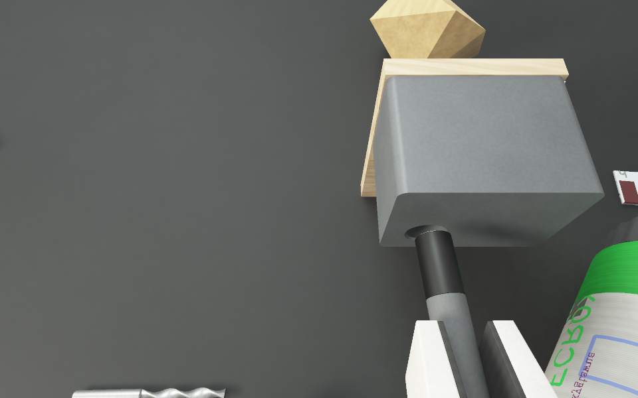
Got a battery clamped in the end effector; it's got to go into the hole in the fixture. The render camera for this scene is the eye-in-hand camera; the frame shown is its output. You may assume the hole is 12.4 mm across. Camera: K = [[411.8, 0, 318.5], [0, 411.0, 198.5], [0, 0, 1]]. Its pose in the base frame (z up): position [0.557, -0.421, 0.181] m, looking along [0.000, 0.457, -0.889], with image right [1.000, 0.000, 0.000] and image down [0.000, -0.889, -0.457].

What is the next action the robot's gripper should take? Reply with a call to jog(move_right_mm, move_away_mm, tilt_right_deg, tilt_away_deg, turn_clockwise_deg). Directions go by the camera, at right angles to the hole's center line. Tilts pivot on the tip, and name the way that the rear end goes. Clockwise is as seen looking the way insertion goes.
jog(-1.9, 13.8, -4, 1, 0)

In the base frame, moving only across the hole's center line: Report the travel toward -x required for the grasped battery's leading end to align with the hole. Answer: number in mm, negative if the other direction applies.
-1.9

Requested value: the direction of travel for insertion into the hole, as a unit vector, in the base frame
[0.00, 1.00, 0.00]

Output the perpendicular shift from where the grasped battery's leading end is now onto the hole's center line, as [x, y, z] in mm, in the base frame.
[1.9, 0.0, -13.8]

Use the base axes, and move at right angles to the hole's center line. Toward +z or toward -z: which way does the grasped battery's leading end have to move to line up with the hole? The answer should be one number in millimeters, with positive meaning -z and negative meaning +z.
13.8
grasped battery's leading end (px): (432, 237)
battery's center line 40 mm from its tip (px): (464, 385)
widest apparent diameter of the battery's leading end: 35 px
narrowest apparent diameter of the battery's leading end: 13 px
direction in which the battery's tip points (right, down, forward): [-0.06, -0.87, 0.48]
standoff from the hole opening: 6.9 mm
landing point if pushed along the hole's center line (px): (429, 215)
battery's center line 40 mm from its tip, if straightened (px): (452, 386)
